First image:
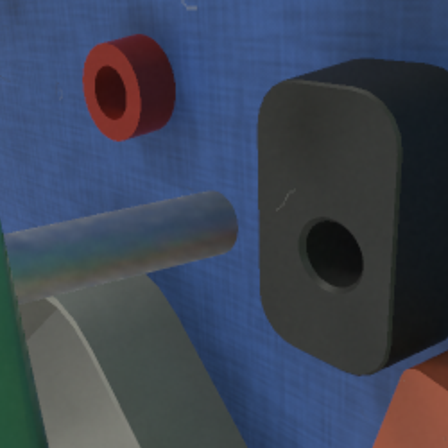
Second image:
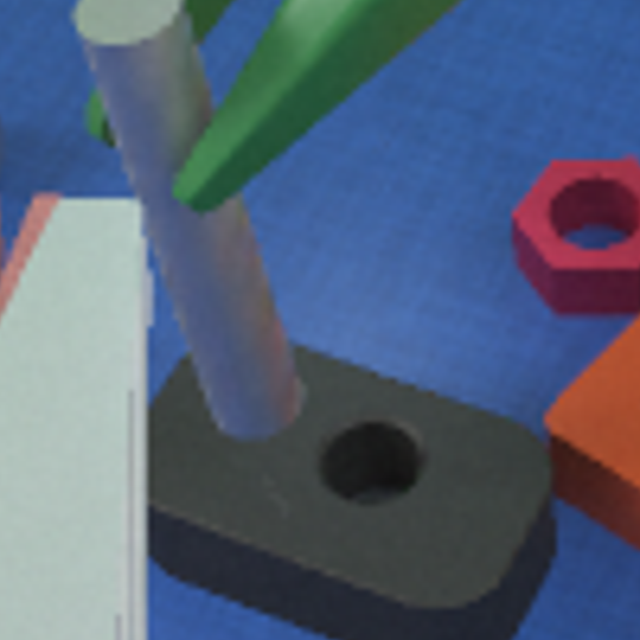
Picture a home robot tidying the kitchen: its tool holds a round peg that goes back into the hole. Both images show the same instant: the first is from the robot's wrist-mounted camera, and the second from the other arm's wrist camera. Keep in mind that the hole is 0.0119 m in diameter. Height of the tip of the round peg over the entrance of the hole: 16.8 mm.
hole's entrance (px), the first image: [329, 255]
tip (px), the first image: [214, 222]
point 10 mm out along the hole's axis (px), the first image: [284, 273]
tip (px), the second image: [257, 402]
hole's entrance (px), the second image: [371, 458]
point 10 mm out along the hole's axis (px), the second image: [364, 408]
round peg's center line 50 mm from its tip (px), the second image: [154, 89]
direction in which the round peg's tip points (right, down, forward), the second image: [0.09, 0.71, 0.69]
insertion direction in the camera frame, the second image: [-0.01, 0.69, 0.72]
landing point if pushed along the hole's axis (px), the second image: [273, 486]
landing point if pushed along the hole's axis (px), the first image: [291, 194]
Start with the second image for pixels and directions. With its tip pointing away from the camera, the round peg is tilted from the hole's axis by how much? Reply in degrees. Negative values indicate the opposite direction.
-3.3
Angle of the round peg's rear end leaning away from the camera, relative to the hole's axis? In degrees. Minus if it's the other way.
3.3
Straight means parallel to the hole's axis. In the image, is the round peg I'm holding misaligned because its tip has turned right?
Yes
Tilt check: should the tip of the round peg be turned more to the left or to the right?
left
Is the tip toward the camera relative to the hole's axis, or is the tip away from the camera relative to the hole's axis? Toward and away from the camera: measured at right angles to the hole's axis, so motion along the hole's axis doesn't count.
toward
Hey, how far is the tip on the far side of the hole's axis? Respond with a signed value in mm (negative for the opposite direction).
-1.7
